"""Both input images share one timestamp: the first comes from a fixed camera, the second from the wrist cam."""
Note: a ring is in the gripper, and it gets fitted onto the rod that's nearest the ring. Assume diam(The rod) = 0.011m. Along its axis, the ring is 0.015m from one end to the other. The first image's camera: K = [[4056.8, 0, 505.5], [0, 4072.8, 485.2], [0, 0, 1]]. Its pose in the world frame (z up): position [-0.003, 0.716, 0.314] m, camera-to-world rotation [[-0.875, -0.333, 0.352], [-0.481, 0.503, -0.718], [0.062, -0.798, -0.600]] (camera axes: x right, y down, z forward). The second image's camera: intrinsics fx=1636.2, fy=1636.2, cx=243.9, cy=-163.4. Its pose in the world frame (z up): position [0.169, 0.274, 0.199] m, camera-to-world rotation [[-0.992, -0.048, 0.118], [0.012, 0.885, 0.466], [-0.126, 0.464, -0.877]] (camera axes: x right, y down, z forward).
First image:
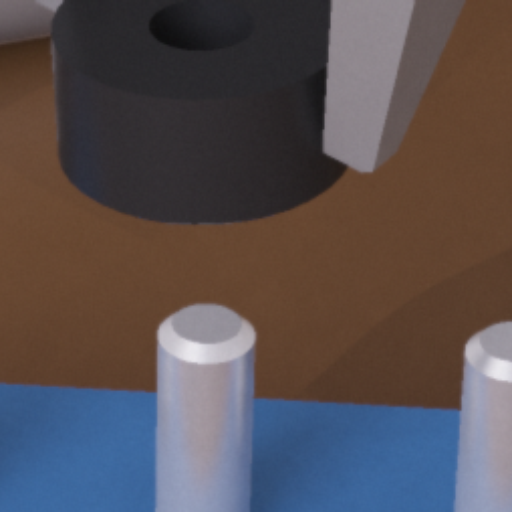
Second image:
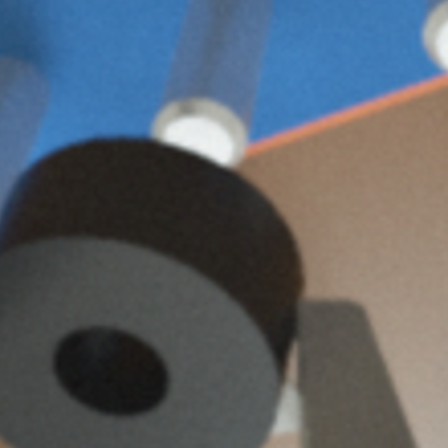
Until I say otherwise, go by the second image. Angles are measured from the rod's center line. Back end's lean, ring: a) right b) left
b

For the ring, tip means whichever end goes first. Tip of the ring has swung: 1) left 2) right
2

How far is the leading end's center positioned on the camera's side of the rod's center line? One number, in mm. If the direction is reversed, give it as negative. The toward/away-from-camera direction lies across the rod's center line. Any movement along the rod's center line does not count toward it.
1.5

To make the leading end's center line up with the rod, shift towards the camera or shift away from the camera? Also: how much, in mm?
1.5 mm away

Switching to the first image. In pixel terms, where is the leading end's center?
(206, 149)

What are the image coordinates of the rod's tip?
(206, 324)

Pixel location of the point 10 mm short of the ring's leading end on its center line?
(203, 69)

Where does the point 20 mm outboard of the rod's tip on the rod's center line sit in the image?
(209, 174)

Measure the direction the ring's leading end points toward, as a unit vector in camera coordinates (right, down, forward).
[-0.01, 0.82, 0.57]

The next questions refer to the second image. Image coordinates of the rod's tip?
(197, 145)

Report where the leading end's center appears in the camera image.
(149, 261)

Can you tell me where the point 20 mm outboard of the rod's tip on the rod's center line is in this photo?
(168, 265)

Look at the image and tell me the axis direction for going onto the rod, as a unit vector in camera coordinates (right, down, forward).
[0.13, -0.46, 0.88]

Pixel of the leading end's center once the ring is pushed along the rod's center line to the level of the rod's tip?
(182, 131)

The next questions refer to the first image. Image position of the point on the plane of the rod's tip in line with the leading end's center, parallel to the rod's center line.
(203, 311)

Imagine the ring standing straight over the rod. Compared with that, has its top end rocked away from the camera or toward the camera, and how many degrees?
Away from the camera, 2 degrees.
